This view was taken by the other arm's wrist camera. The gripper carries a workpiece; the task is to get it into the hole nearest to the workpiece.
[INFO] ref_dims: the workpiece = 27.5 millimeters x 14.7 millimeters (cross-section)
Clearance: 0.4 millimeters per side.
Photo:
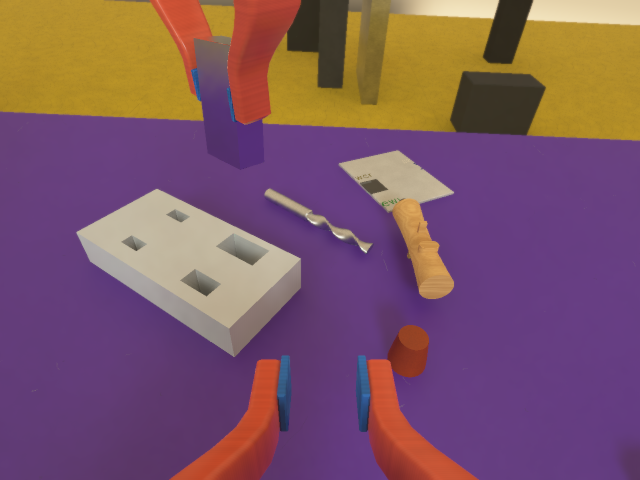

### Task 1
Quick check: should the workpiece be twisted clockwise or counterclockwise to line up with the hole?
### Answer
counterclockwise

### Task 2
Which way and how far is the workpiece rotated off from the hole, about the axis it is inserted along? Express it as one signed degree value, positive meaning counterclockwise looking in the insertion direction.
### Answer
-11°

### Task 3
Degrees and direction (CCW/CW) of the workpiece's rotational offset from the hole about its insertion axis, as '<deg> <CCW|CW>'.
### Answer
11 CW

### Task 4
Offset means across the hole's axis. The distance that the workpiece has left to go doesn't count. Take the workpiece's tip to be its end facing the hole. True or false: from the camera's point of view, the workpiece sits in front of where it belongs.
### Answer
False

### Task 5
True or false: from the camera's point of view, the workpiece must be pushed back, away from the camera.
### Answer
False

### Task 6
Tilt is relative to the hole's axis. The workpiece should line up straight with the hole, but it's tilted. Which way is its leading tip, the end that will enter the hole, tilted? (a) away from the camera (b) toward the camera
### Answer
b

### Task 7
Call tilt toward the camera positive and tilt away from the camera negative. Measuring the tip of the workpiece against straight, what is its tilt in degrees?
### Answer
+6°

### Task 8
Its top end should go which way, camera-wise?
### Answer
Toward the camera.

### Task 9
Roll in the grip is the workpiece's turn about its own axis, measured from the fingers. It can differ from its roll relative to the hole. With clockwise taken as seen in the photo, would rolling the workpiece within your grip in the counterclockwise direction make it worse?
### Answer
Yes

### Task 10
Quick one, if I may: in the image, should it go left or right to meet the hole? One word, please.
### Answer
left

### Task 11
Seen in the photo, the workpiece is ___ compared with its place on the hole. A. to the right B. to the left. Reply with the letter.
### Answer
A

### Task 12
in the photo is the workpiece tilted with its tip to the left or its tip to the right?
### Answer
left
